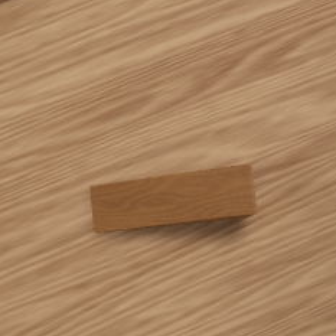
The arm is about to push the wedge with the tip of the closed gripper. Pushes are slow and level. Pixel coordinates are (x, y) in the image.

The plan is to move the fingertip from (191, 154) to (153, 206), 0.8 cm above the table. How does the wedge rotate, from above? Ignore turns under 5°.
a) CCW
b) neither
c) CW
a
